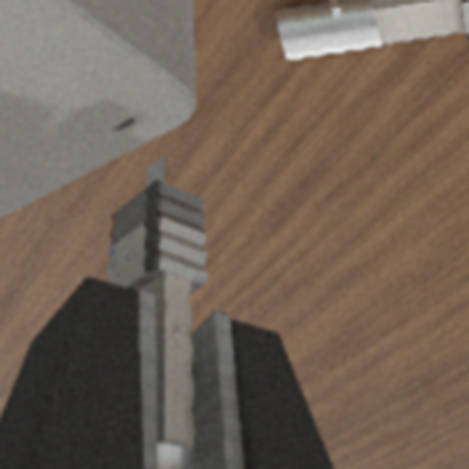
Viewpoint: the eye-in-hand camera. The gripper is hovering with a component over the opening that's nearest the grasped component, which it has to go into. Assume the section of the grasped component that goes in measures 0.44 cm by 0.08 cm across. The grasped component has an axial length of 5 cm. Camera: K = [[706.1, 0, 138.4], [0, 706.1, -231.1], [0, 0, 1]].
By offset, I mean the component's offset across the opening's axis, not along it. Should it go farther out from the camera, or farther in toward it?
Farther out from the camera, 5 mm.
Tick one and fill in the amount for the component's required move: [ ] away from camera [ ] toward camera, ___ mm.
Away from camera, 5 mm
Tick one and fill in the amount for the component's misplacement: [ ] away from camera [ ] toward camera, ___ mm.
Toward camera, 5 mm
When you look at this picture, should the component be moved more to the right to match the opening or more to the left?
left
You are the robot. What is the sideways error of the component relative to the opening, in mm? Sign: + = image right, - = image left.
+5 mm
